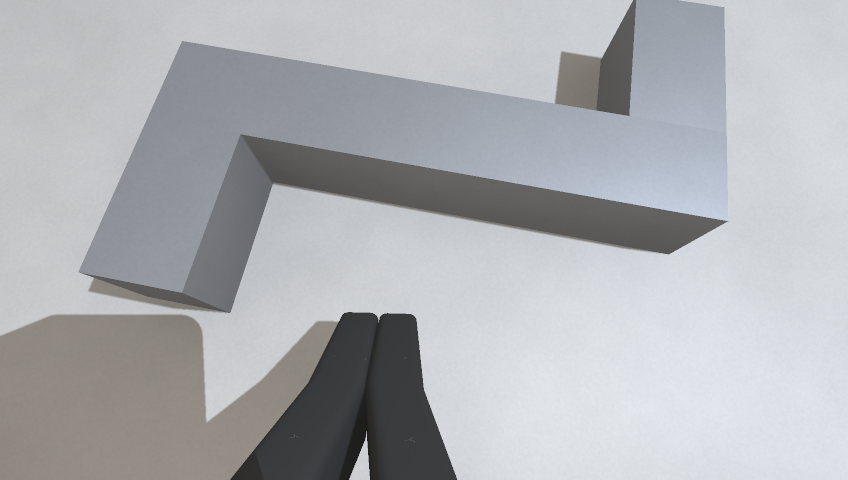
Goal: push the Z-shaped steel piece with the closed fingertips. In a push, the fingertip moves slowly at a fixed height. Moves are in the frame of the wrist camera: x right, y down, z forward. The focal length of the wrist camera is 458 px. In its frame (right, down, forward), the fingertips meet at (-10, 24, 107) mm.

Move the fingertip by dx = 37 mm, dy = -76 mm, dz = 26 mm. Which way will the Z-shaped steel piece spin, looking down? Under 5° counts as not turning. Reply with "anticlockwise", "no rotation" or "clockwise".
anticlockwise

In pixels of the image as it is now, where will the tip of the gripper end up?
(514, 59)

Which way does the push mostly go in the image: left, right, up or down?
up
